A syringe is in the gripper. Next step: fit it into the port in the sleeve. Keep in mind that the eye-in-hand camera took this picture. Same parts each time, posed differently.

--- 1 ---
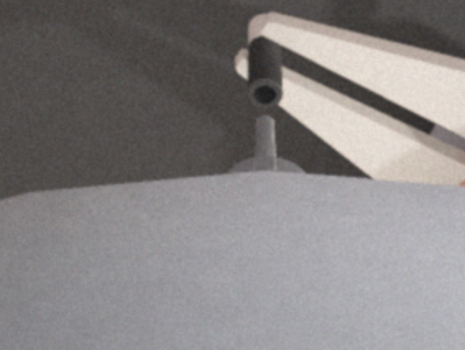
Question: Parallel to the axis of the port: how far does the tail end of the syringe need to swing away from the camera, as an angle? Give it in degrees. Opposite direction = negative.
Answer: 0
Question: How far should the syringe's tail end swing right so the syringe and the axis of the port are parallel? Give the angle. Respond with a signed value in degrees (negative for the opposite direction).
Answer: 0
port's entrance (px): (264, 95)
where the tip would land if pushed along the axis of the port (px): (264, 94)

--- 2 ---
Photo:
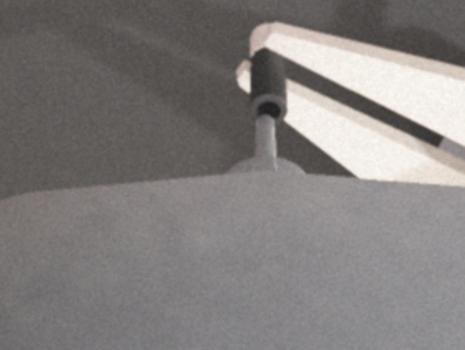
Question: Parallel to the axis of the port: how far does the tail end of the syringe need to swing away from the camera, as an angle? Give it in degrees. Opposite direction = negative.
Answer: 0
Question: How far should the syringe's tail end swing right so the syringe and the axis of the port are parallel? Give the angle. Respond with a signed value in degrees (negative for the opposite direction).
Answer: 0
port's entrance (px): (268, 111)
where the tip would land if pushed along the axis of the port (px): (265, 120)

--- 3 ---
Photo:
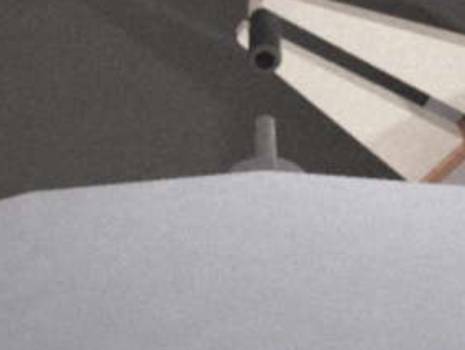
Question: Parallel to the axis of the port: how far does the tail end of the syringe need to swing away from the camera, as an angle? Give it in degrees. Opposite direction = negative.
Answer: 0
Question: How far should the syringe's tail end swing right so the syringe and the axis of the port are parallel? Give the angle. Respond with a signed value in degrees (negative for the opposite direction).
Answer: 0
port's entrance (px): (264, 60)
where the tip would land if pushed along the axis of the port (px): (264, 60)

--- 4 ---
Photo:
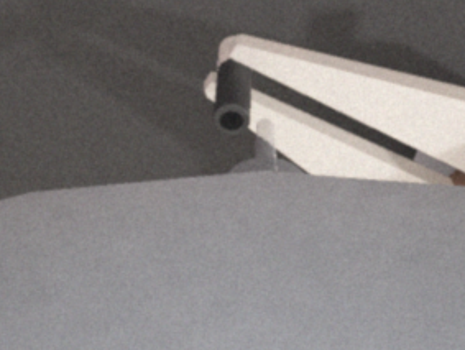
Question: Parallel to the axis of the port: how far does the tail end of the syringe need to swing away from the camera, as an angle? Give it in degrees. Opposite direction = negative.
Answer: 0
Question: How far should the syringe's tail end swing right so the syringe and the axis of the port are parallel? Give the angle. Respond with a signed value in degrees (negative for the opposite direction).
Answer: 0
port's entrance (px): (231, 121)
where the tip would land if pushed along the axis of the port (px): (265, 122)

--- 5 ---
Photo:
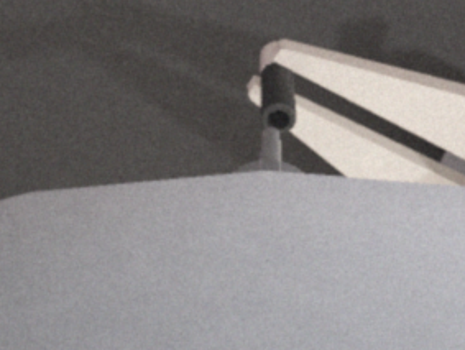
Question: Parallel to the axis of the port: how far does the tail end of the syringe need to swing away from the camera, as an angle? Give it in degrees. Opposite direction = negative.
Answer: 2
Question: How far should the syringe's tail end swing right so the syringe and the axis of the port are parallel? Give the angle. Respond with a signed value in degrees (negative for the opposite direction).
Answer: 2
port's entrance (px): (278, 119)
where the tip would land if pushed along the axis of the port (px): (270, 116)

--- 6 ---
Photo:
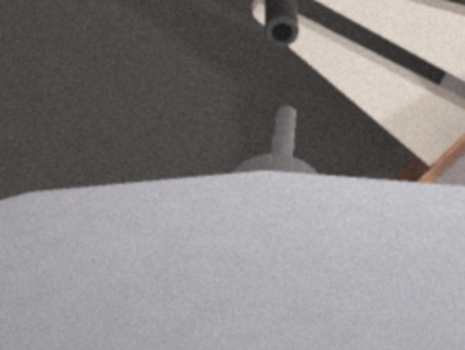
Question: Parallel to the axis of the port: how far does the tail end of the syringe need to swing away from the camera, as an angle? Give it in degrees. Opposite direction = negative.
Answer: -4
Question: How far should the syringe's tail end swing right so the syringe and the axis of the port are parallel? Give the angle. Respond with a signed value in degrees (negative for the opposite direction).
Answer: 7
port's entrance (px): (281, 32)
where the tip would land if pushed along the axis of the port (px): (283, 44)

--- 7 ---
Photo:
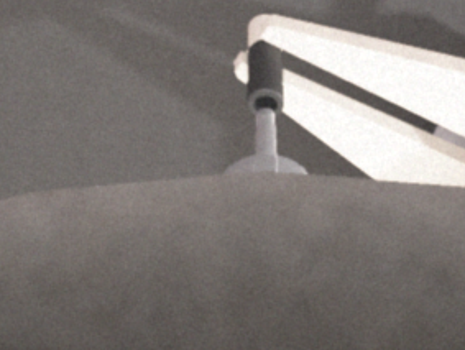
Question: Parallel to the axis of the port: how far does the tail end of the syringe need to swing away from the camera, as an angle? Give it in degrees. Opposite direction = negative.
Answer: 0
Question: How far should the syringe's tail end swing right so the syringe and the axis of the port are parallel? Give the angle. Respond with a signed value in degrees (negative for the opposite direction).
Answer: 0
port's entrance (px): (265, 105)
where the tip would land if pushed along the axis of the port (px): (265, 105)
